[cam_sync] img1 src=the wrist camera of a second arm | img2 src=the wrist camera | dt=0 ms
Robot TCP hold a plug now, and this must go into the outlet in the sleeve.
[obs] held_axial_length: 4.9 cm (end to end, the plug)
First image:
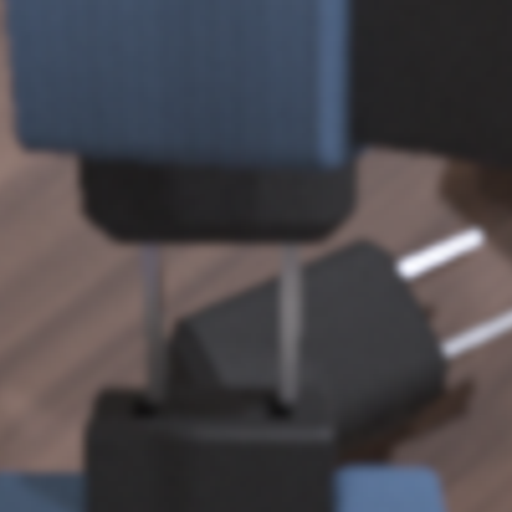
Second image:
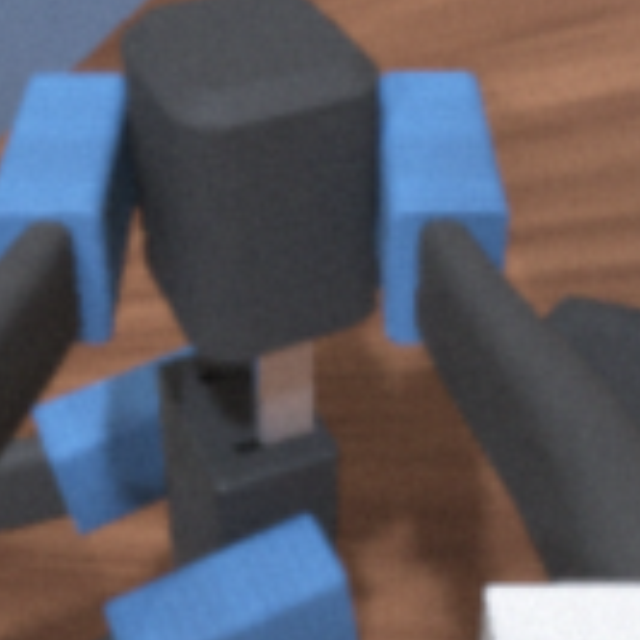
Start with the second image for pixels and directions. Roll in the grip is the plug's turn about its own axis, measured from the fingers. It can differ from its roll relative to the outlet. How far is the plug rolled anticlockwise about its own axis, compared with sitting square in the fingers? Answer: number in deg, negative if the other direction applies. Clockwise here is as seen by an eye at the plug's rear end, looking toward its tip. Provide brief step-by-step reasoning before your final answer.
Across its tip, its midline runs from [240, 409] to [289, 393]
Square in the fingers, that would run from [239, 402] to [292, 401]
So it's rolled about 24° anticlockwise
=> 24
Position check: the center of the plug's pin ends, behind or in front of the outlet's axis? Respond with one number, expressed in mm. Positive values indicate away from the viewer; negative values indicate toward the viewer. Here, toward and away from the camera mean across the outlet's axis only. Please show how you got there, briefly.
The second image: tip at [265, 401], outlet at [243, 404]
The first image: tip at [223, 395], outlet at [211, 407]
Let g be the gap along the axis, d the offset away from the second image's camera, and s the offset to the right in the second image
s ≈ 2.6 mm
In the second image it looks 0.2 mm out along the axis: 0.73 g + 0.68 d - 0.01 s = 0.2
In the first image it looks 1.2 mm across the axis (right is positive): -0.92 d + 0.38 s = 1.2
Solving: g = 0.5 mm, d = -0.2 mm
=> -0.2
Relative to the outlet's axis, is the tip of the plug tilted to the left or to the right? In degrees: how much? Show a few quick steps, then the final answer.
Tip at [265, 401]
30 mm back along its center line: [254, 193]
If it were straight, that would be at [260, 192]
The difference has a component of 6.0 px to the left
At about 9.38 px/mm, that's 6.0 / 9.38 = 0.6 mm
Its rear end leans asin(0.6 / 30) = 1° that way, so its tip points to the right
=> 1° right
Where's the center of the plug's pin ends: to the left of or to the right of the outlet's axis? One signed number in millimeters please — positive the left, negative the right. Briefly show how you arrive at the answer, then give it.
Tip at [265, 401], outlet at [243, 404]
Gap along the axis ≈ 0.5 mm
Pushed straight in, it lands at [265, 404]
Its miss has a component of 21.7 px to the right
Scale that way ≈ 8.39 px/mm
Offset = 21.7 / 8.39 = 2.6 mm
=> -2.6
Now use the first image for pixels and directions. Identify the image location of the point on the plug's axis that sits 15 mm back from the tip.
[220, 240]
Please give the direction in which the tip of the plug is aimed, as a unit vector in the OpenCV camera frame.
[-0.01, 0.91, 0.42]
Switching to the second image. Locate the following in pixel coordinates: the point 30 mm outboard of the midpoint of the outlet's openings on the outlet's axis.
[236, 195]
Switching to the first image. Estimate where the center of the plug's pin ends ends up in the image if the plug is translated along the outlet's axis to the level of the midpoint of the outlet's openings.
[223, 400]
